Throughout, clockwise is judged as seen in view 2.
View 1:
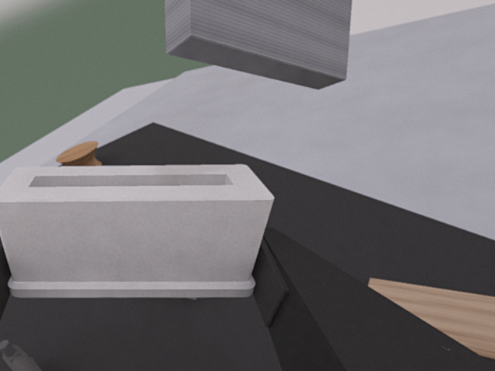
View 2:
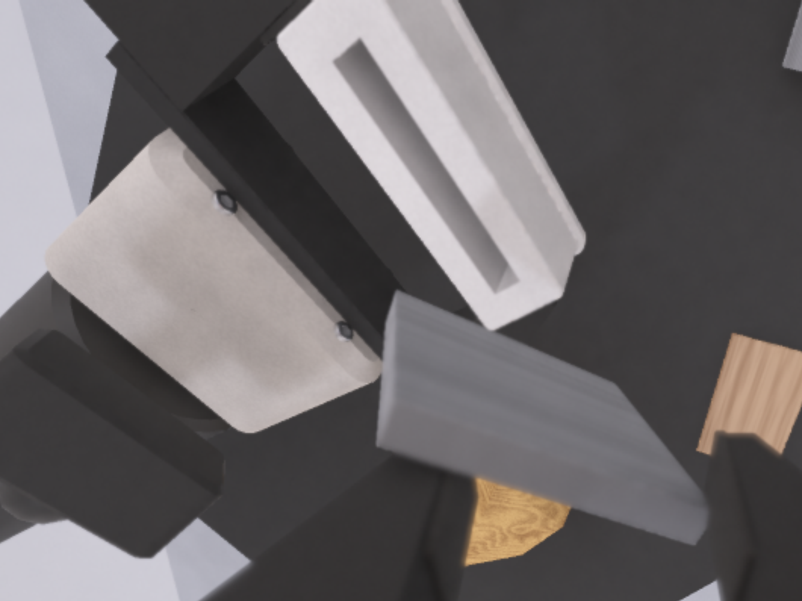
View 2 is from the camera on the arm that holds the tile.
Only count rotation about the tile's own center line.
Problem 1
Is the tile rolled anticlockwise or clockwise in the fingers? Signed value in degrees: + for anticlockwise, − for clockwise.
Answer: -26
